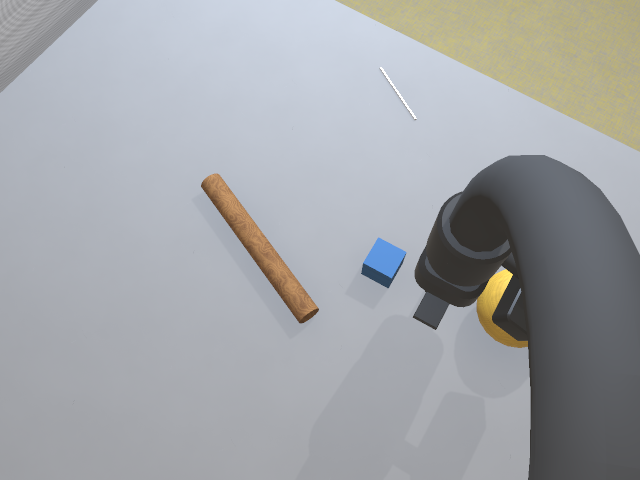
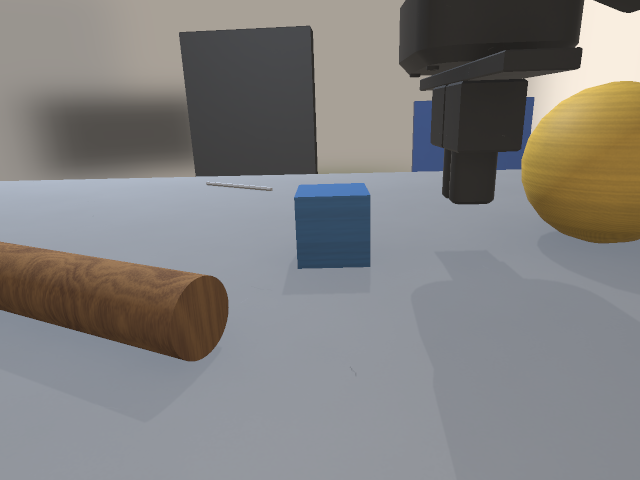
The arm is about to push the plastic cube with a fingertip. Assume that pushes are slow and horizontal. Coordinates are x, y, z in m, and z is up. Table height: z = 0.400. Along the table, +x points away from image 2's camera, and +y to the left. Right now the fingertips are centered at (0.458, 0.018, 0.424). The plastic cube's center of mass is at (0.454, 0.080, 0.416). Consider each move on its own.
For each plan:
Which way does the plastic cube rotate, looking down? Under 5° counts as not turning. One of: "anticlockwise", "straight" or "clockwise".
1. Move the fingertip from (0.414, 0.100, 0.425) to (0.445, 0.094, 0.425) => clockwise
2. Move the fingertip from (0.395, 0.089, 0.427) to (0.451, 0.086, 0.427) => clockwise
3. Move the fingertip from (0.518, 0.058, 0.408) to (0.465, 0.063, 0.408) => clockwise
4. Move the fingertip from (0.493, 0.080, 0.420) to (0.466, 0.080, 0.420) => straight
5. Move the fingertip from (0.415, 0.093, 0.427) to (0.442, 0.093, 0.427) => clockwise
